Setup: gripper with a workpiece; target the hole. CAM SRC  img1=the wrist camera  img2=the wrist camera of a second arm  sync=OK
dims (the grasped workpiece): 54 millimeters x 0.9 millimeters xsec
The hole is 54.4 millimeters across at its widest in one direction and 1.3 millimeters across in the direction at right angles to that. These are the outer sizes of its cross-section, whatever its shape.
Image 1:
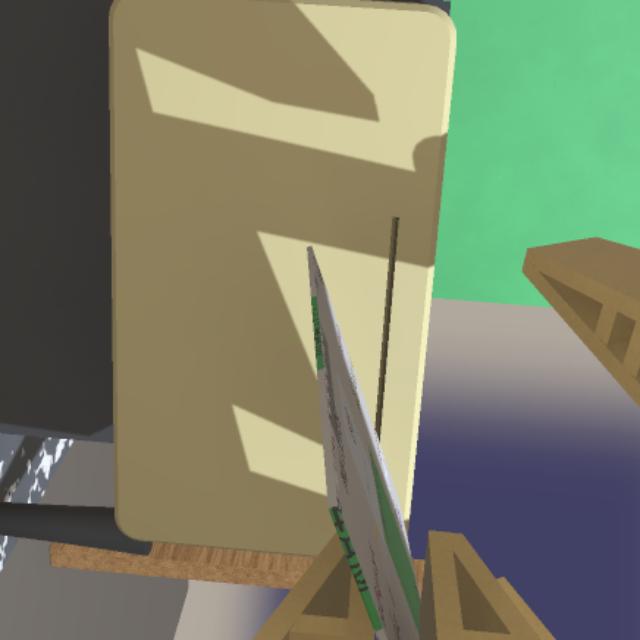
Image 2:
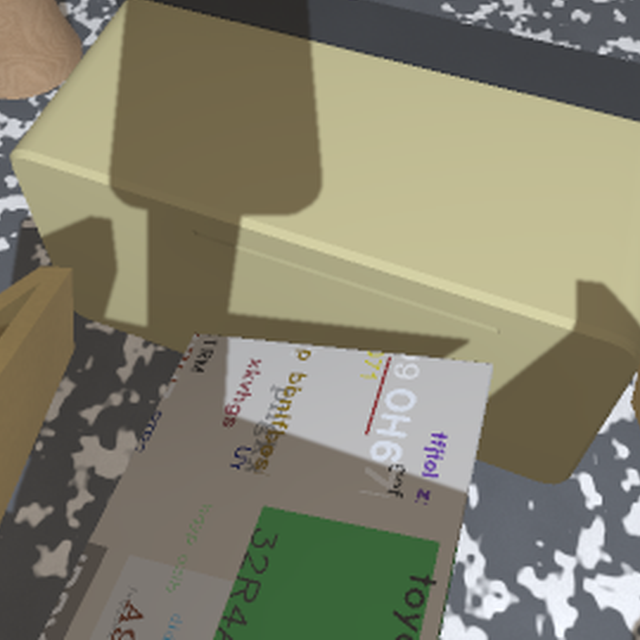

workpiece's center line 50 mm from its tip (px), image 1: (381, 528)

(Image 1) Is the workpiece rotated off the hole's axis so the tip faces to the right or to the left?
left

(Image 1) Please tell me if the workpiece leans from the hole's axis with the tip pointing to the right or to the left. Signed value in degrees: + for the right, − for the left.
-7
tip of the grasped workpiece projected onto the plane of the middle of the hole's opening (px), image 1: (356, 358)

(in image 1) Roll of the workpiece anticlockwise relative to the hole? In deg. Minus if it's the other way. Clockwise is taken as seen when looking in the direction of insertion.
21

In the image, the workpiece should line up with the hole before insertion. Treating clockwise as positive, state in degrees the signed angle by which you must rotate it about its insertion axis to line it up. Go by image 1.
+21°
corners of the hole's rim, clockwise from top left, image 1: (391, 222), (398, 222), (377, 471), (371, 470)

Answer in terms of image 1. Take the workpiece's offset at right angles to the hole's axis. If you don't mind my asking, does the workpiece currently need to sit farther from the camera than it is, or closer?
closer

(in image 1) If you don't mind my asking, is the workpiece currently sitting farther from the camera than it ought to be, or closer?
farther

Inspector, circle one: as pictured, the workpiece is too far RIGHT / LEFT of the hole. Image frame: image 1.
Left

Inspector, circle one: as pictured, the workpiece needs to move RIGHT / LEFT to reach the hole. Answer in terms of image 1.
Right
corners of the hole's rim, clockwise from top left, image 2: (198, 232), (493, 327), (492, 331), (199, 236)
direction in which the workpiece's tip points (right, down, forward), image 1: [-0.04, -0.32, 0.95]

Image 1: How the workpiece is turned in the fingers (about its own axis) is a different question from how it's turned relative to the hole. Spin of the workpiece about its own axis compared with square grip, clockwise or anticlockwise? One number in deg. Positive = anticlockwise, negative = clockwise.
21
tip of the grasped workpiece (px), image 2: (331, 348)
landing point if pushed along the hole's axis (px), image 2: (349, 298)
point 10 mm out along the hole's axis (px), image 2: (320, 331)
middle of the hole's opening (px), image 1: (384, 352)
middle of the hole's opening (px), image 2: (339, 279)
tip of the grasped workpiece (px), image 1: (354, 377)

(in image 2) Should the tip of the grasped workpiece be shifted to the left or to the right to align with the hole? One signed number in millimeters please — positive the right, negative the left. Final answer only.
-2.6
